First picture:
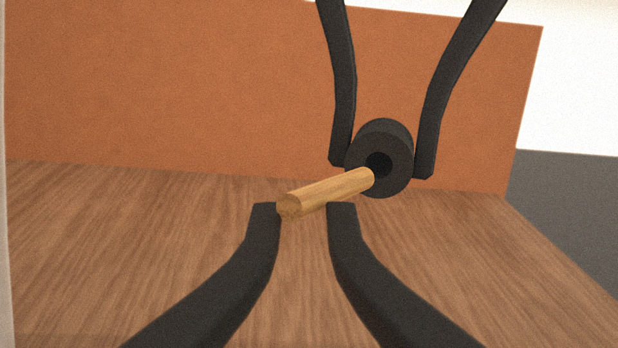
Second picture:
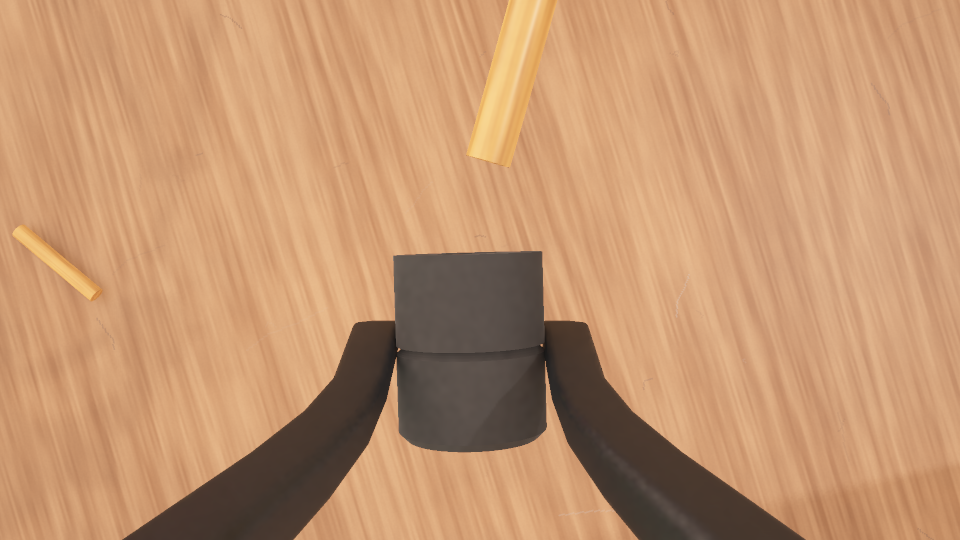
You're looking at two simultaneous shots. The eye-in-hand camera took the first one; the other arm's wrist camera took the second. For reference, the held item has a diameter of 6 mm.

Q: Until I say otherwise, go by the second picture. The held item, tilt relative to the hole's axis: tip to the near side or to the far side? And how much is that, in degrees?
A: far side, 4°
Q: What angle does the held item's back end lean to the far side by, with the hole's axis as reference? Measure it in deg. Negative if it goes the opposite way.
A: -4
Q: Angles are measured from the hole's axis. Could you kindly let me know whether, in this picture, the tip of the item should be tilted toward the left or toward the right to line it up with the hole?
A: The tip should be tilted toward the right.
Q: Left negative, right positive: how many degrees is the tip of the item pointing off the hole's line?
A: -17°
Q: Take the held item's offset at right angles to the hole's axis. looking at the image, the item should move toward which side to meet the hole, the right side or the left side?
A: the left side
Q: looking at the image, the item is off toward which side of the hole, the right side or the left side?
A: the right side
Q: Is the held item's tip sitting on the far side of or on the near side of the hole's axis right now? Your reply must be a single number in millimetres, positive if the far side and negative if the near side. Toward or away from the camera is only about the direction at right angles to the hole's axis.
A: 0.7
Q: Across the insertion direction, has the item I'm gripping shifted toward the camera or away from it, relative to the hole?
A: It has shifted away from the camera.
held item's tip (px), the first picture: x=363, y=178
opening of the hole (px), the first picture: x=378, y=165
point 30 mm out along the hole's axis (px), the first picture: x=369, y=198
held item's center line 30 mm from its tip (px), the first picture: x=310, y=199
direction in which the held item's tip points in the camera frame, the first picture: [0.46, -0.14, 0.87]
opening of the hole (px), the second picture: x=467, y=253
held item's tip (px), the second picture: x=488, y=161
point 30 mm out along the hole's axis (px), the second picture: x=461, y=21
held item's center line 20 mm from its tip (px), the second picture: x=530, y=10
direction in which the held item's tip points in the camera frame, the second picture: [-0.27, 0.96, 0.10]
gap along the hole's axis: 12.0 mm
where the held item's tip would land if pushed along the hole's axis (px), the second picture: x=490, y=252
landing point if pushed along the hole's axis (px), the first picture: x=367, y=166
